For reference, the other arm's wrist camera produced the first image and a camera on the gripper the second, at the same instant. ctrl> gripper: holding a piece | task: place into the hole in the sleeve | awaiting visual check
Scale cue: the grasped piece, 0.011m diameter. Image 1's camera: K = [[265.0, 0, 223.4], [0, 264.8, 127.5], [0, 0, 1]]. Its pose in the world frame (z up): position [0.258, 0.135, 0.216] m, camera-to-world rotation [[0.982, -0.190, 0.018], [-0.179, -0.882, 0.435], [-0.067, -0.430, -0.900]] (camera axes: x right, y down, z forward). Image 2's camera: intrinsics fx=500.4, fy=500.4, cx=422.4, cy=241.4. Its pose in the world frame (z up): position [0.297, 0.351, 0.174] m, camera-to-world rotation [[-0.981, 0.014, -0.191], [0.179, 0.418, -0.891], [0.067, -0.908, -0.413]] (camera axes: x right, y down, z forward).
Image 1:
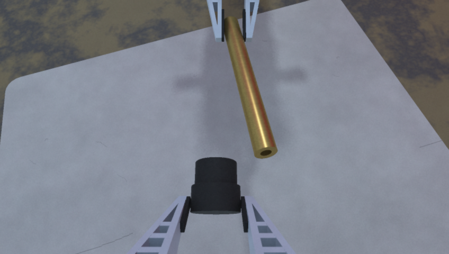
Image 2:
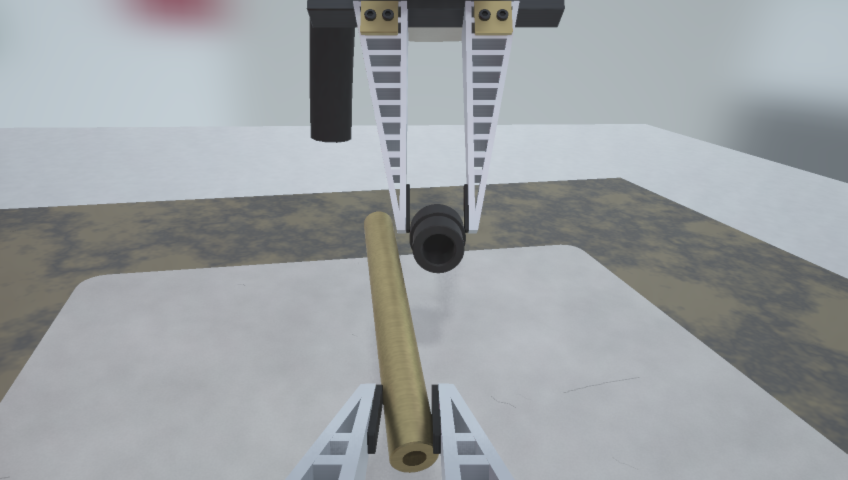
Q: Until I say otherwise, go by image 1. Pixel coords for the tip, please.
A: (266, 152)
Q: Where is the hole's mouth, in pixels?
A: (216, 162)
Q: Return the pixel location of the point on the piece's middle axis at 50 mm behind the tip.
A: (244, 76)
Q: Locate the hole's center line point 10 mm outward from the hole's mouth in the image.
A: (216, 143)
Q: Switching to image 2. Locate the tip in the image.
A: (378, 224)
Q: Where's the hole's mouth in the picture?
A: (438, 249)
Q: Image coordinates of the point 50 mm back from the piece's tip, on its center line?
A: (391, 309)
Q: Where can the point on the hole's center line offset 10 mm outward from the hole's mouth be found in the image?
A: (439, 259)
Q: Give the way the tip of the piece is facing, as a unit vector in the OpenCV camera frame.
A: [-0.15, -0.54, 0.83]
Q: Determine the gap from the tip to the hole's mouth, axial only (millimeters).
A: 1.6 mm
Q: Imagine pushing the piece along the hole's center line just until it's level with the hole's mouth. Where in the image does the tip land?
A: (378, 222)
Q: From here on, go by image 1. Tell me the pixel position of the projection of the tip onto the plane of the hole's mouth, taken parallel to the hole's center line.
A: (266, 156)
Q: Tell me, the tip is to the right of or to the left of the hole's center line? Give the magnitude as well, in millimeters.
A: right, 23.9 mm
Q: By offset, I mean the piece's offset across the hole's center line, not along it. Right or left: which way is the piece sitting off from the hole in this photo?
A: right
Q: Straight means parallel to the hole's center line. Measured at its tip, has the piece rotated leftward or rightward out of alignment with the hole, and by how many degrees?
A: Rightward, 10°
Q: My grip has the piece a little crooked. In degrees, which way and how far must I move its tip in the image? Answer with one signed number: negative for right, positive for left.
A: 10°
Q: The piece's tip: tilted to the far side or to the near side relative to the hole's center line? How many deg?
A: near side, 12 deg
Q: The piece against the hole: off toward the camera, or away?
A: toward the camera
